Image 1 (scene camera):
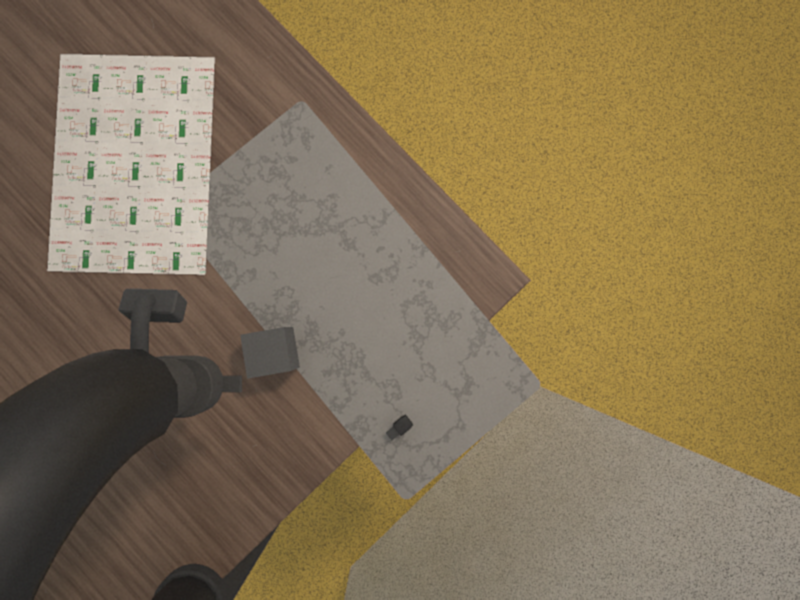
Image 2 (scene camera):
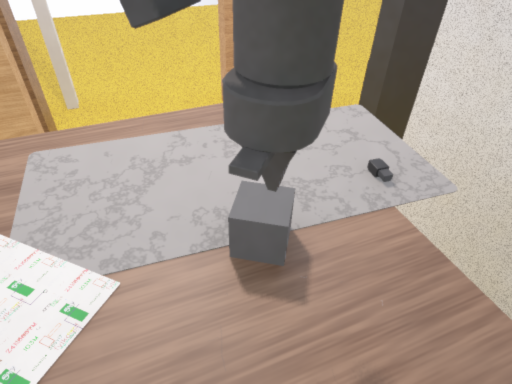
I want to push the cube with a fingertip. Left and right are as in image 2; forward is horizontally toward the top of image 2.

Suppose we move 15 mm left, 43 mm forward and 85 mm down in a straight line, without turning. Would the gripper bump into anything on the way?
Yes.
